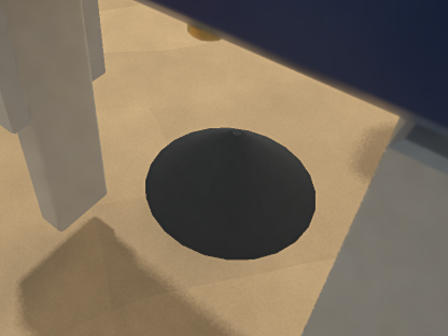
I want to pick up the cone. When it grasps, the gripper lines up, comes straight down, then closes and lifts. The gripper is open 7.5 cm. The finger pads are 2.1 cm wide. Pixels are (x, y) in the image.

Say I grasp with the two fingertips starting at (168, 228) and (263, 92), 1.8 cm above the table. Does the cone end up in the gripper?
No.
